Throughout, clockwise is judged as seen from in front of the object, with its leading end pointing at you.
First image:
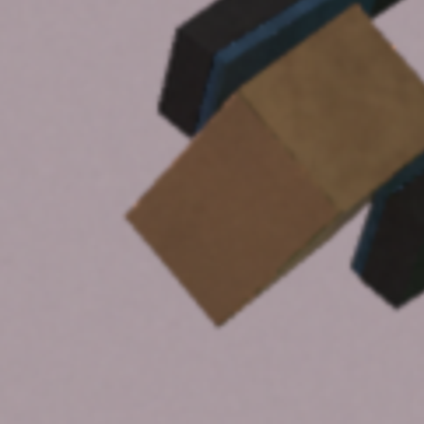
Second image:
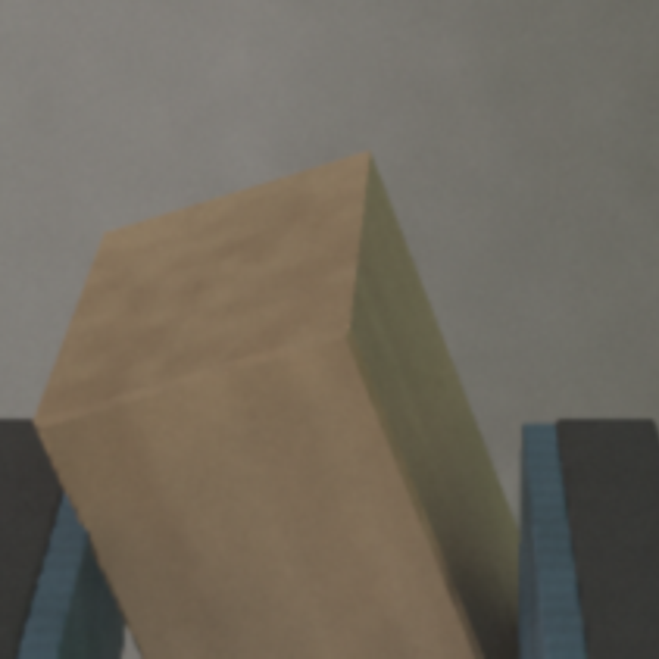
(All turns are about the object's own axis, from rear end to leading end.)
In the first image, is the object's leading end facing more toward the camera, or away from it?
toward

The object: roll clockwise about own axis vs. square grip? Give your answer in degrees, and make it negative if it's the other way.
20

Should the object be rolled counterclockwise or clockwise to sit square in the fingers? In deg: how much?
counterclockwise, 20 degrees

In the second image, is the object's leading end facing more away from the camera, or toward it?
away
